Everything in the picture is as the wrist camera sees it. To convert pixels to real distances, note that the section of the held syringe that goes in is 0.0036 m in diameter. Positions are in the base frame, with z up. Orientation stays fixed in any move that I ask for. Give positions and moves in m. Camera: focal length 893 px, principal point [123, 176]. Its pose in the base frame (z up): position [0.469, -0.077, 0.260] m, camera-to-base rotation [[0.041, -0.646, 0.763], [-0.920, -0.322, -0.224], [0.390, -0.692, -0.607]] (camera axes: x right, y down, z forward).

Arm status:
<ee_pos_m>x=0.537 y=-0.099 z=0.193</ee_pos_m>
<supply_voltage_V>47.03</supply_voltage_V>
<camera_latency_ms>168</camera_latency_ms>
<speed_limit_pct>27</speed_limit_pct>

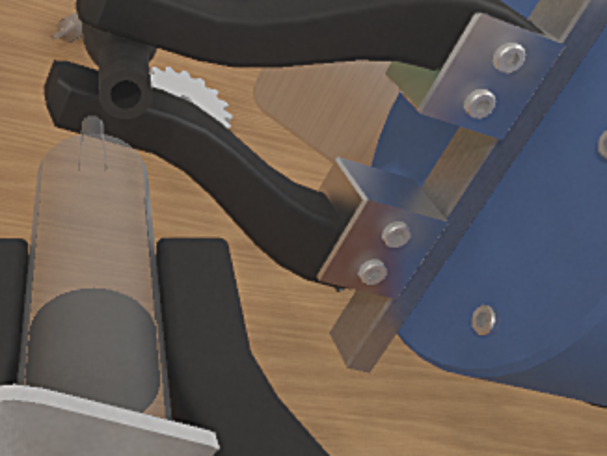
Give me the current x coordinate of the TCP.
0.537
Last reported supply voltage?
47.03 V
